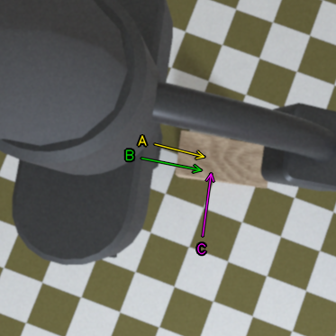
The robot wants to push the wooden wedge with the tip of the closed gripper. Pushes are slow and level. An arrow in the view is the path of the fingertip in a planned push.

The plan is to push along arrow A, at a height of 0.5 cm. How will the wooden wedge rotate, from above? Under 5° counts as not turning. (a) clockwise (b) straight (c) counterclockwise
b
